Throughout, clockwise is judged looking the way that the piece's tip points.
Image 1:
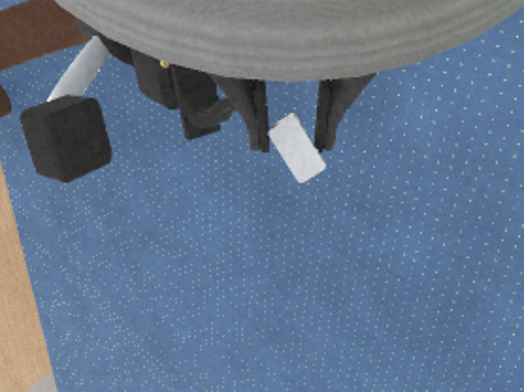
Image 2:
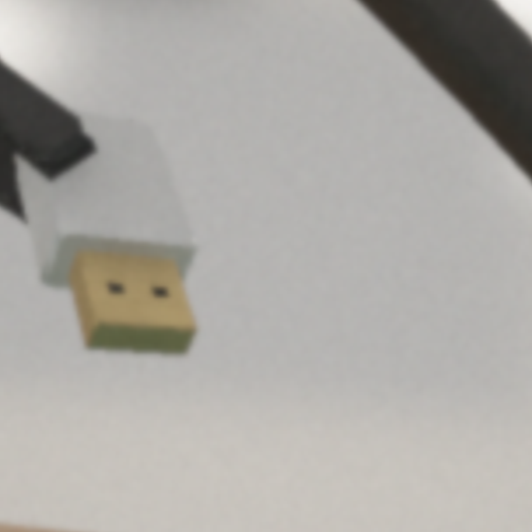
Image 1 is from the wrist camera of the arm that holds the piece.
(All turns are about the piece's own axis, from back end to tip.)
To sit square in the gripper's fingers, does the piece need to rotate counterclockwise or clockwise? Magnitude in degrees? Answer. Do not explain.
Clockwise, 32°

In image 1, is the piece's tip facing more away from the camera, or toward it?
Away
